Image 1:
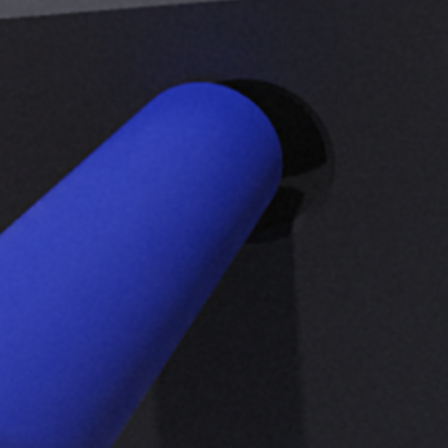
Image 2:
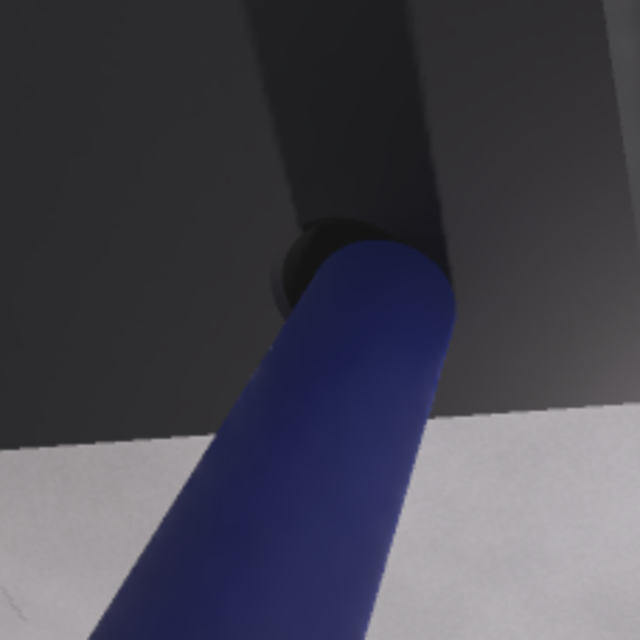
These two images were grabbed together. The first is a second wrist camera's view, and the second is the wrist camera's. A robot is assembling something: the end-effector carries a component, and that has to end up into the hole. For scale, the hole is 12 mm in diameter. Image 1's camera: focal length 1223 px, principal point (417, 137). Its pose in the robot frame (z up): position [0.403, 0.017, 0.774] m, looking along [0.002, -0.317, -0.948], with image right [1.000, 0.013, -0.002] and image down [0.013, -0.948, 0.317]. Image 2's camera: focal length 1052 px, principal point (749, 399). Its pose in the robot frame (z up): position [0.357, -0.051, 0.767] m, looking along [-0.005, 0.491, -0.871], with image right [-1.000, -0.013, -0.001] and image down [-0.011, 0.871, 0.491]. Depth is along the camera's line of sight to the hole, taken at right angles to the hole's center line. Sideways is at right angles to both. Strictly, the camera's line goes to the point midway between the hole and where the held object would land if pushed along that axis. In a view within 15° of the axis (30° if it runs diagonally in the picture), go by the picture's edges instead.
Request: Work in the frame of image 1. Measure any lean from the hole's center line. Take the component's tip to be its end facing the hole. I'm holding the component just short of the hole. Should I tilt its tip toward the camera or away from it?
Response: Away from the camera.

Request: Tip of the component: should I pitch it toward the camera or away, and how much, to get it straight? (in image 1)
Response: Away, 4°
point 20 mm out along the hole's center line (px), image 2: (254, 410)
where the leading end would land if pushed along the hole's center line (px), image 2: (387, 301)

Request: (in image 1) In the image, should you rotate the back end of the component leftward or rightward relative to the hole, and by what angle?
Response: Rightward, 6°
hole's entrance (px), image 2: (351, 292)
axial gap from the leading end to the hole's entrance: 1 mm
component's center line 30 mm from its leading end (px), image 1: (41, 350)
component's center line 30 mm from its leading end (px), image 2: (295, 507)
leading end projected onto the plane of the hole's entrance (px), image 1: (208, 153)
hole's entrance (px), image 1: (247, 163)
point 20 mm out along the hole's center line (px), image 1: (203, 273)
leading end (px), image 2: (384, 305)
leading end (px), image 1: (206, 157)
